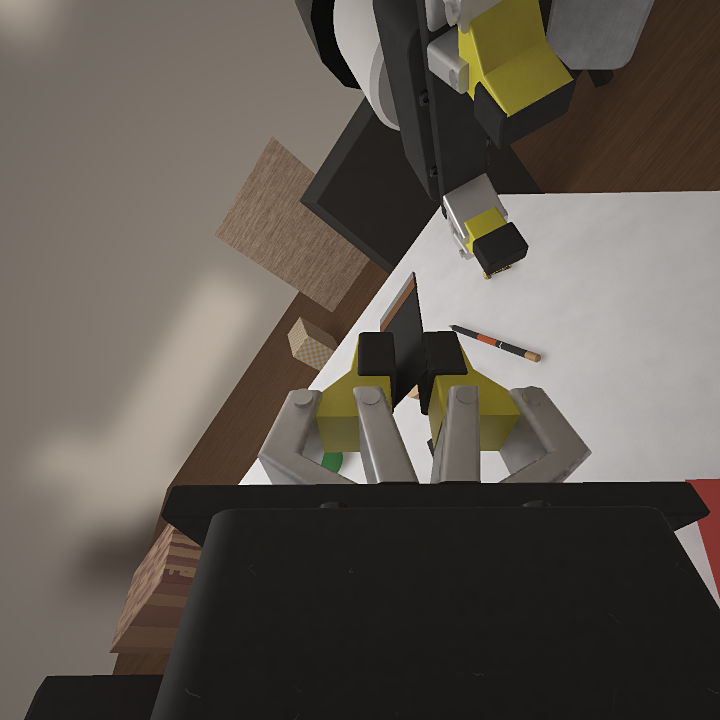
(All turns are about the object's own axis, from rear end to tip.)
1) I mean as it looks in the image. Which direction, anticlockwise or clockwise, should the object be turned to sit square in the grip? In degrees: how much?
Anticlockwise, 27.2 deg
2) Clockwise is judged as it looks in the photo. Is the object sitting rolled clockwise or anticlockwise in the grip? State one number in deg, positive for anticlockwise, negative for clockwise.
-27.2
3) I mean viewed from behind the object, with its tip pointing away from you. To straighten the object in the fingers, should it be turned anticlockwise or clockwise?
Anticlockwise
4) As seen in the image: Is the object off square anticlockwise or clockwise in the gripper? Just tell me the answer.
Clockwise
